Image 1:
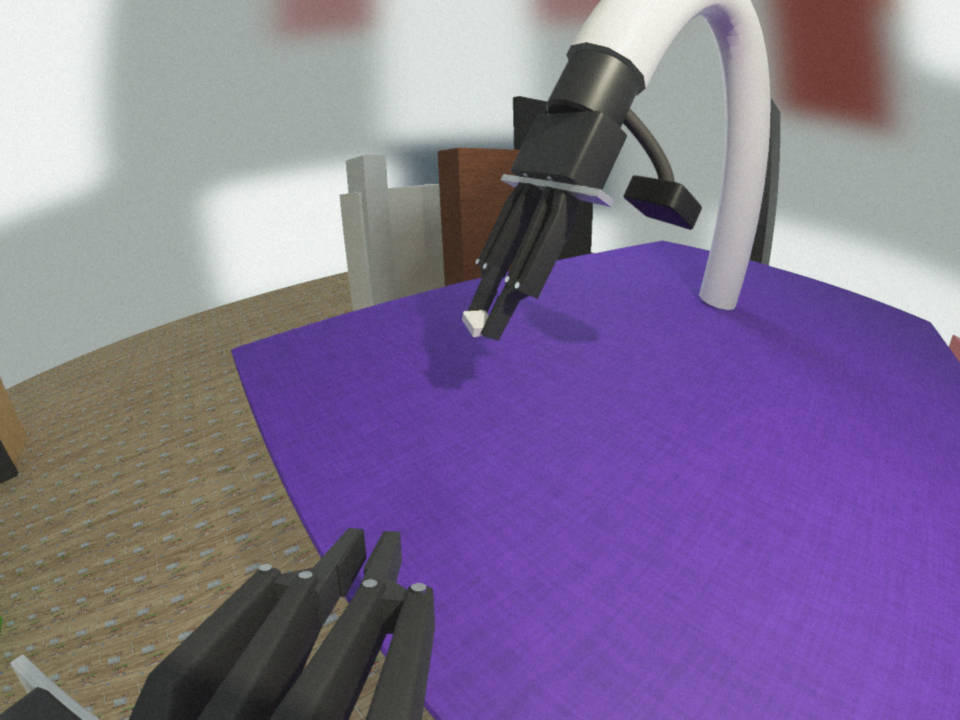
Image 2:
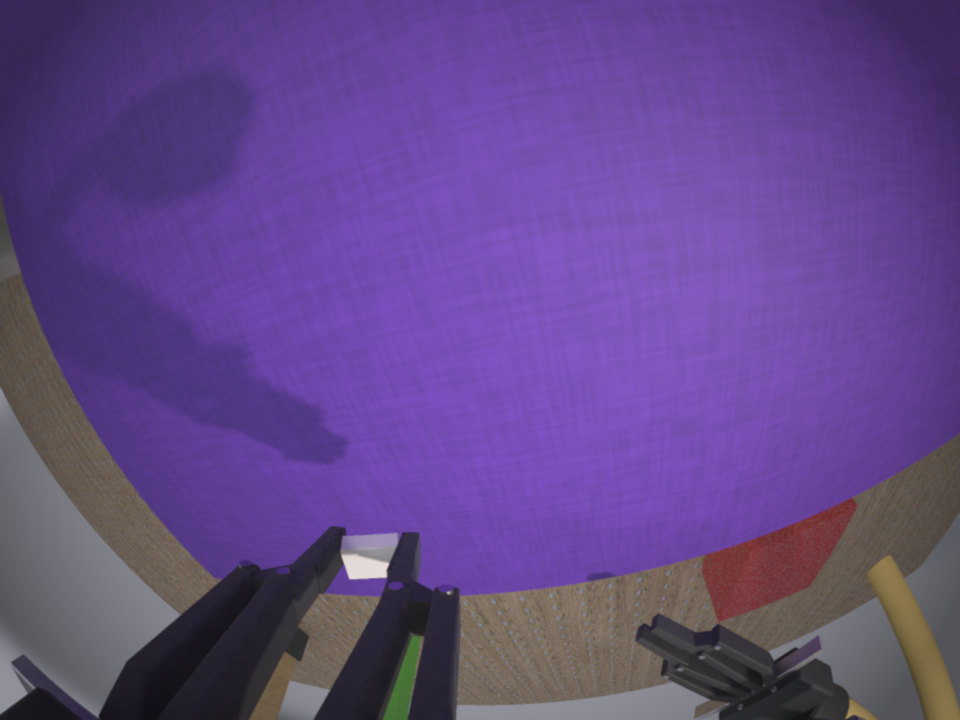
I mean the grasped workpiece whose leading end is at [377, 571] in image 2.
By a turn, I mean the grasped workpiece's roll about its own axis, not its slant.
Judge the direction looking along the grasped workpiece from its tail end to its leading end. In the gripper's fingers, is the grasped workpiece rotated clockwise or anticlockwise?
anticlockwise

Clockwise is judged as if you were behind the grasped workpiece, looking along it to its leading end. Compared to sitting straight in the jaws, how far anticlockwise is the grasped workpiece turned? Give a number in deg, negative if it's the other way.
+11

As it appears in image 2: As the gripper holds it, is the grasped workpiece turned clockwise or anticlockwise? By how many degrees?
anticlockwise, 11°

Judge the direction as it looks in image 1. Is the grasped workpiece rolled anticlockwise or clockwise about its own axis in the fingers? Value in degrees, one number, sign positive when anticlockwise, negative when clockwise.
-11
